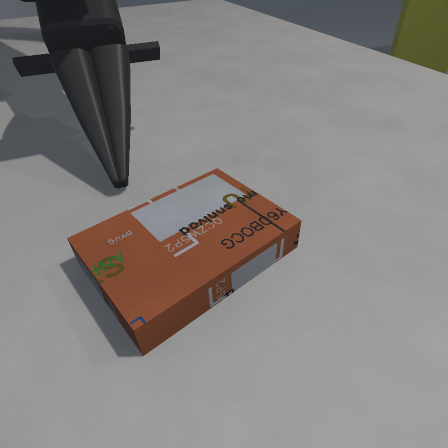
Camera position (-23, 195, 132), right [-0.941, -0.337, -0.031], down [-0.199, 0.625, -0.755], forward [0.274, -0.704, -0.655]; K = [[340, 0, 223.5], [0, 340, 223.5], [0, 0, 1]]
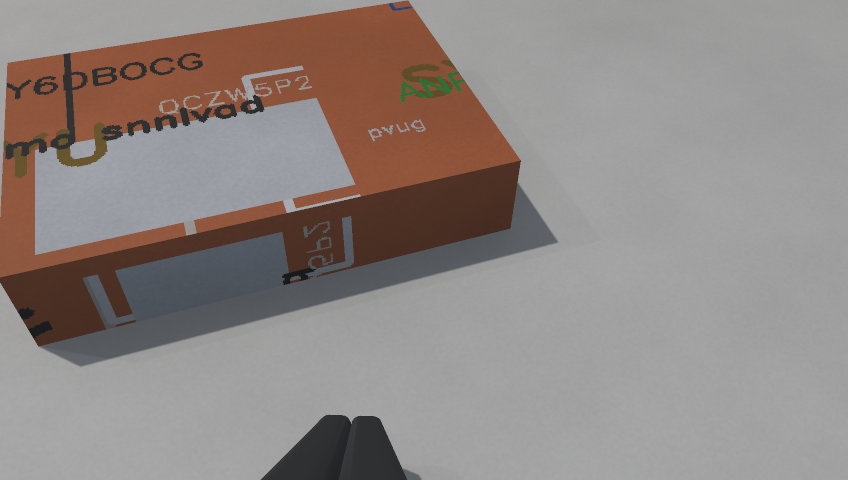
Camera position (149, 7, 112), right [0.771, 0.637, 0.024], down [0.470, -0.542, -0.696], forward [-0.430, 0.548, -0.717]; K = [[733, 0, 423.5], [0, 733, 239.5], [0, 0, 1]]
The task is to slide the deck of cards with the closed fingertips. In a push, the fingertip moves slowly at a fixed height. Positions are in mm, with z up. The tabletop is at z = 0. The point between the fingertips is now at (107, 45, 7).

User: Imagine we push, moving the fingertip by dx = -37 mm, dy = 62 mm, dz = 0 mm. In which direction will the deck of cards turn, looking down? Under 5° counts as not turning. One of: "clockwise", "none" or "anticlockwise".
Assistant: anticlockwise

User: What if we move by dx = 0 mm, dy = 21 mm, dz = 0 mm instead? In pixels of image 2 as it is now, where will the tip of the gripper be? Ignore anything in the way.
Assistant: (437, 362)

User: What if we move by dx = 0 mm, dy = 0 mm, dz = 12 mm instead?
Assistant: (347, 406)

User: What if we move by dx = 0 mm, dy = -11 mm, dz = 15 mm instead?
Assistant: (289, 450)
